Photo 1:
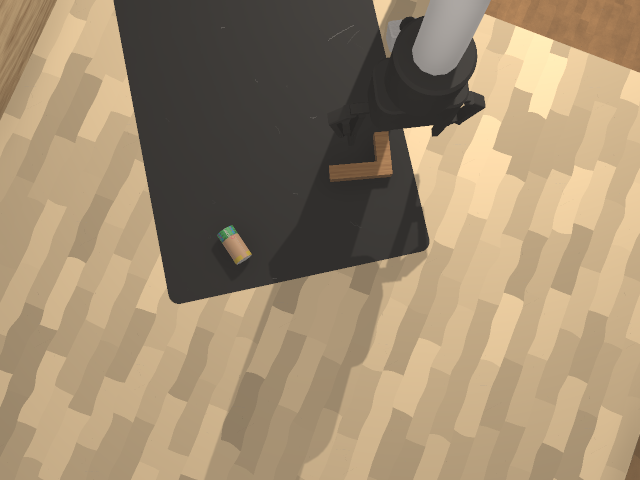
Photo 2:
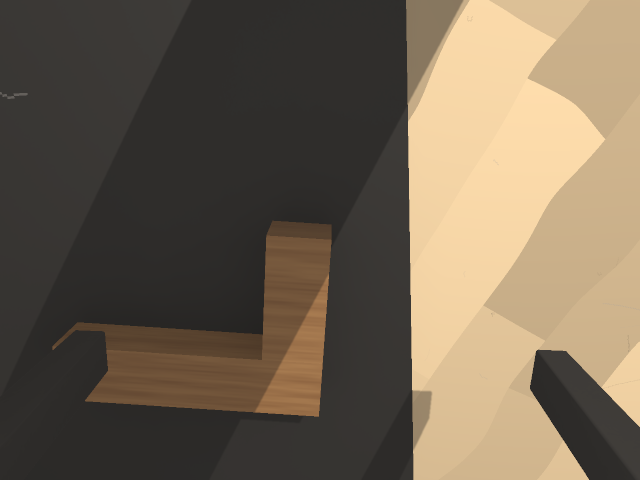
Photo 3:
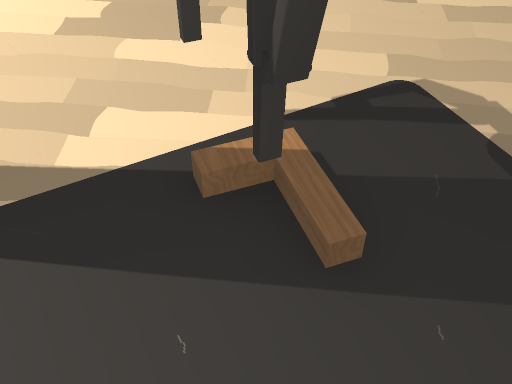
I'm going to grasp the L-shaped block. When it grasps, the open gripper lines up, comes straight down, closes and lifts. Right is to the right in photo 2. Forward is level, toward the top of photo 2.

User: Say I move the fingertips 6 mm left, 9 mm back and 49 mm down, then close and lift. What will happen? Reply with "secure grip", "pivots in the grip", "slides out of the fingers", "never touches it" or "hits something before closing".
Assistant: secure grip

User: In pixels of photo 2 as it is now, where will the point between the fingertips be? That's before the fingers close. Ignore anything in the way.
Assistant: (303, 311)

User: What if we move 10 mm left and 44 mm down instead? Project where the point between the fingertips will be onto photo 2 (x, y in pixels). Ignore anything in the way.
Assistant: (291, 293)

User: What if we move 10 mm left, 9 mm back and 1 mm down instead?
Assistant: (280, 388)

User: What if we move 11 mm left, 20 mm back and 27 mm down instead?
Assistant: (286, 373)

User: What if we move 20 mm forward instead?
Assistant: (319, 285)
